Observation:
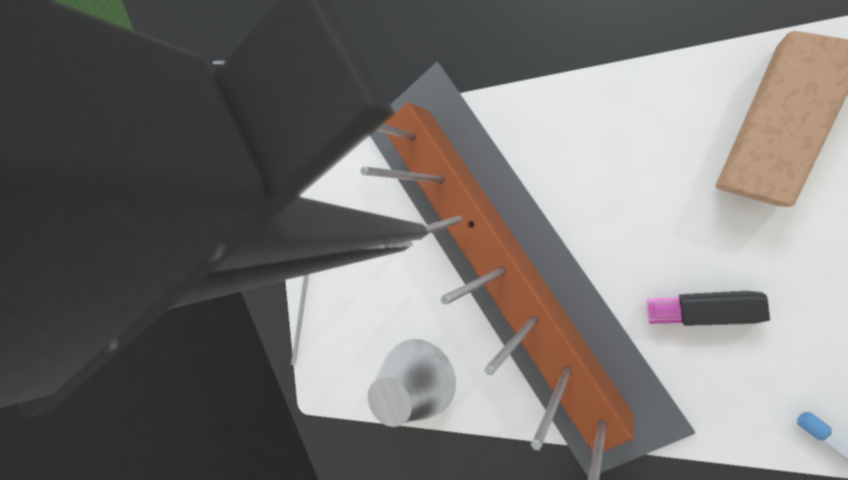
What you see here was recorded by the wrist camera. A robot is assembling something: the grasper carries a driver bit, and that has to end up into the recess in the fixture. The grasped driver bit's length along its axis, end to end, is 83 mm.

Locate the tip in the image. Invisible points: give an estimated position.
[459, 219]
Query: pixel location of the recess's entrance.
[470, 224]
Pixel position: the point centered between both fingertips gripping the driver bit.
[414, 237]
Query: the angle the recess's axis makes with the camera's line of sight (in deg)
19
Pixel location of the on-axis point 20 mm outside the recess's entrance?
[457, 226]
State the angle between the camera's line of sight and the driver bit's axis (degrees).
18
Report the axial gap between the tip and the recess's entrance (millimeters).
11
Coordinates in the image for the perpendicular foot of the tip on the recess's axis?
[463, 225]
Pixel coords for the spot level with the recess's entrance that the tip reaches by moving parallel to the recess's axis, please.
[466, 218]
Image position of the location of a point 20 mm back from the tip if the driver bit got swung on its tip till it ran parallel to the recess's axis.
[444, 220]
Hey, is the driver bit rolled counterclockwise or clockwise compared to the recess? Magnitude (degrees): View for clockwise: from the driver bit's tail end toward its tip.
Hard to tell from this view: somewhere between 18° clockwise and 16° counterclockwise. A closer look or another angle would help.
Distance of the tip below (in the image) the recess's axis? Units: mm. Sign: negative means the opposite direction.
-3
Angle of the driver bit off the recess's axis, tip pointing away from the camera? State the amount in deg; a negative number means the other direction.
+2
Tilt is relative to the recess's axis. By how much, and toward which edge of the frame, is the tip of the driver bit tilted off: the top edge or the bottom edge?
4° toward the top edge
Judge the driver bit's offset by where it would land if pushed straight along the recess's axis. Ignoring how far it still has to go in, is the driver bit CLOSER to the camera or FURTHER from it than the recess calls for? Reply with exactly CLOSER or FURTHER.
FURTHER
